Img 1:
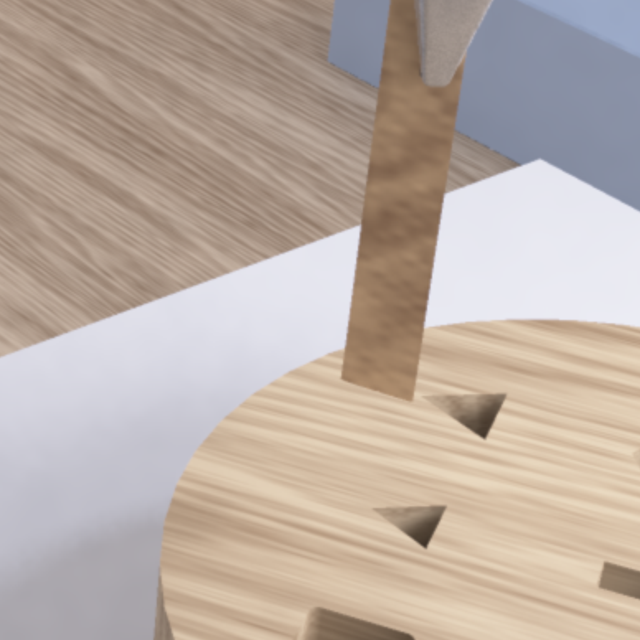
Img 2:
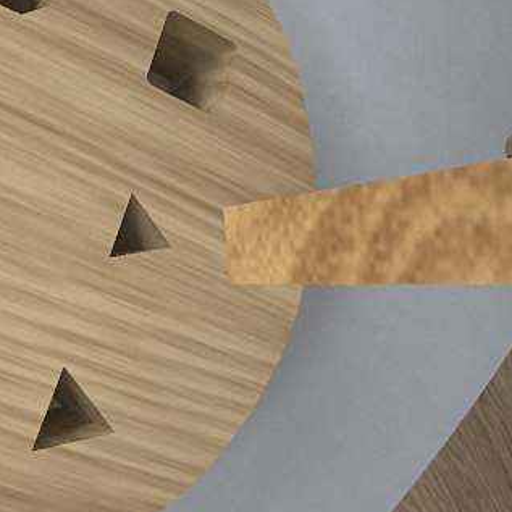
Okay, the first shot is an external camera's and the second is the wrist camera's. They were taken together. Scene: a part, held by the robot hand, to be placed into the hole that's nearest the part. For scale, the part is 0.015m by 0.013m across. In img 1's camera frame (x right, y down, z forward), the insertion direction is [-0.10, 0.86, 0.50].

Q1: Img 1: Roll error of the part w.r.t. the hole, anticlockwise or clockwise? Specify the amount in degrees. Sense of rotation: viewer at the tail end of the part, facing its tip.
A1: 26° anticlockwise

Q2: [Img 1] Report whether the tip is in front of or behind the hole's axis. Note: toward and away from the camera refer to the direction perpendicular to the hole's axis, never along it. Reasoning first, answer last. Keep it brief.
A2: Img 1: tip at (384, 382), hole at (414, 520)
Img 2: tip at (243, 244), hole at (138, 232)
Let g be the gap along the axis, d the offset away from img 1's camera, and s the offset to the right in img 1
s ≈ -10.1 mm
In img 1 it looks 25.4 mm out along the axis: 0.8 g + 0.59 d + 0.01 s = 25.4
In img 2 it looks 5.3 mm across the axis (down is positive): 0.95 d - 0.31 s = 5.3
Solving: g = 30.2 mm, d = 2.3 mm
Answer: behind
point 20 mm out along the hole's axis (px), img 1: (427, 439)
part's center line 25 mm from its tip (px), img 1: (400, 271)
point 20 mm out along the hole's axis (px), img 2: (178, 226)
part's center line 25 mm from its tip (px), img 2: (319, 238)
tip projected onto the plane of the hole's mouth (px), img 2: (175, 250)
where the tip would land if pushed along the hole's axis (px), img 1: (366, 506)

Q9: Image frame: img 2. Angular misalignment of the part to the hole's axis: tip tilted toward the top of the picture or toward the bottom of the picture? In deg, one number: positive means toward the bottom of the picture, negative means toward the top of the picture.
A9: 0

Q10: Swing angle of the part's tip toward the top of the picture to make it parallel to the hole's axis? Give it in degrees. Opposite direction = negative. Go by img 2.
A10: 0
